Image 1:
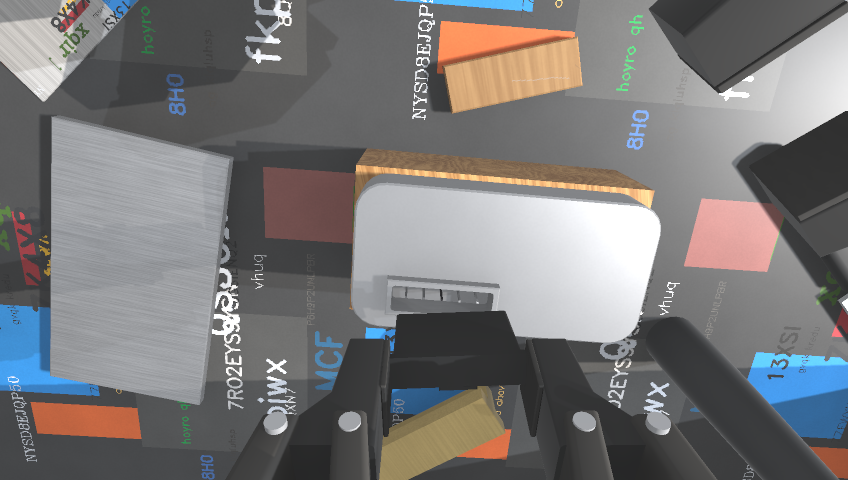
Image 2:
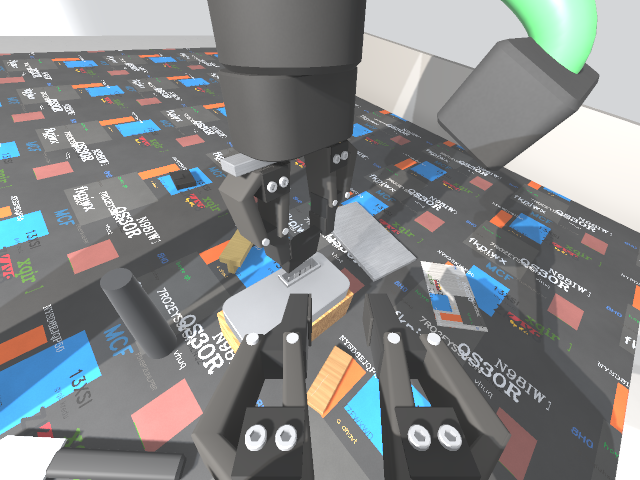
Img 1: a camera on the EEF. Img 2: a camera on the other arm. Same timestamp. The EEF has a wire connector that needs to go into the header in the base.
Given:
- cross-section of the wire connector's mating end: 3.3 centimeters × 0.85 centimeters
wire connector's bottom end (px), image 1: (451, 324)
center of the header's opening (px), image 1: (441, 301)
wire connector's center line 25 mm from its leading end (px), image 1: (457, 370)
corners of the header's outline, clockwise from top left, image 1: (392, 285), (494, 293), (490, 318), (390, 310)
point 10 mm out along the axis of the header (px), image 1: (443, 316)
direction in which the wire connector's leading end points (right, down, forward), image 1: [-0.01, -0.30, 0.95]
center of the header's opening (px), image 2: (300, 269)
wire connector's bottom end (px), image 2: (299, 259)
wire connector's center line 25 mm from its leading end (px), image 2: (302, 238)
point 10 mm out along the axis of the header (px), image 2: (301, 262)
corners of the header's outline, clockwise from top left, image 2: (281, 275), (311, 257), (318, 264), (287, 282)
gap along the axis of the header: 14.8 mm
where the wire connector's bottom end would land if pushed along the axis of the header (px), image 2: (298, 270)
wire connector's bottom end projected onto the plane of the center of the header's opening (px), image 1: (448, 302)

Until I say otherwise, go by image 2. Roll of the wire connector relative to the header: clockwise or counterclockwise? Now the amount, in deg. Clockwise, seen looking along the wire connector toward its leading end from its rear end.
counterclockwise, 6.8°

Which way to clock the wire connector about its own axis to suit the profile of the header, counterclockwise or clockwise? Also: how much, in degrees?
clockwise, 6.8°

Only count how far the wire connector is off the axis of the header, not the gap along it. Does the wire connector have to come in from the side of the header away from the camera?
No

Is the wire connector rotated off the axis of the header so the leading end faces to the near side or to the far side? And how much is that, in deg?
far side, 1.3°

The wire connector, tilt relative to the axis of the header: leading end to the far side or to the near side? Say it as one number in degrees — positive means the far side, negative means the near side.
1.3

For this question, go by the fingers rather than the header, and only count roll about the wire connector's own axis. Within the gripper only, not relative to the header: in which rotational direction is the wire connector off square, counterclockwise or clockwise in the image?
Counterclockwise

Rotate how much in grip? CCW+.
-1.8°

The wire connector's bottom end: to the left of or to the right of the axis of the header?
left

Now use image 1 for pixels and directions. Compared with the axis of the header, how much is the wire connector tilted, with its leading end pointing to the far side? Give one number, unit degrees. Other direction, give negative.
1.5
